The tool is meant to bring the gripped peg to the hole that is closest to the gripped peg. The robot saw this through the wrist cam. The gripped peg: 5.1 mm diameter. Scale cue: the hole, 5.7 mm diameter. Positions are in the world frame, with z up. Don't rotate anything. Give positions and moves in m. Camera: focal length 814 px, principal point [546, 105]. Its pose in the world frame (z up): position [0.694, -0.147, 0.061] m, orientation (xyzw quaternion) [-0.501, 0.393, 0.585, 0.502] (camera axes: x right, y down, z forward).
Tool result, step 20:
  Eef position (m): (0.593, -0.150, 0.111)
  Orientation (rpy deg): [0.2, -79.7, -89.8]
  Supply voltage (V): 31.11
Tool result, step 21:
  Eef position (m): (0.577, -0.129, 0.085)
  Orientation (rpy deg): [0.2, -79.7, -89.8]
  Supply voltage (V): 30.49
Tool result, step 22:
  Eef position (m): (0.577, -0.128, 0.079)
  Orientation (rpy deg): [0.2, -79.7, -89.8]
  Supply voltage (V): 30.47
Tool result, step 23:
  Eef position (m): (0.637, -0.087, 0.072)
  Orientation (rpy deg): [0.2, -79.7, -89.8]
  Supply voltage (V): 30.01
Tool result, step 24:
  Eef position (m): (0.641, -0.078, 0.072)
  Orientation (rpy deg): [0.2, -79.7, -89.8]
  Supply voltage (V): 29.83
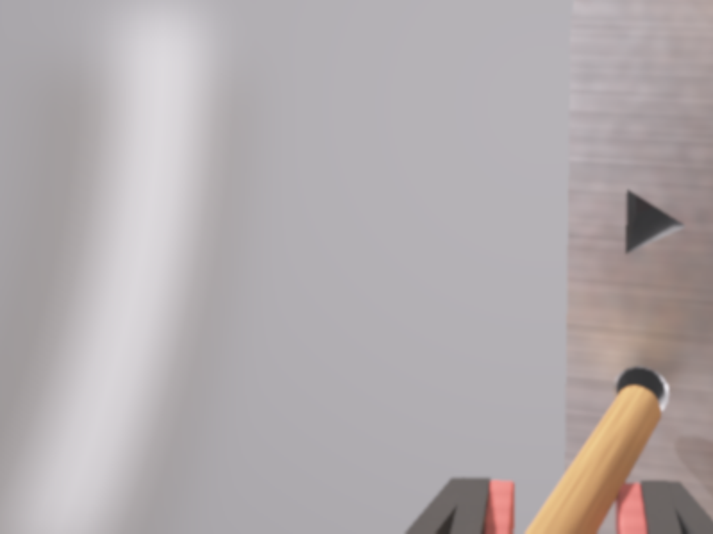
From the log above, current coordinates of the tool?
(0.641, -0.078, 0.072)
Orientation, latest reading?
[0.2, -79.7, -89.8]
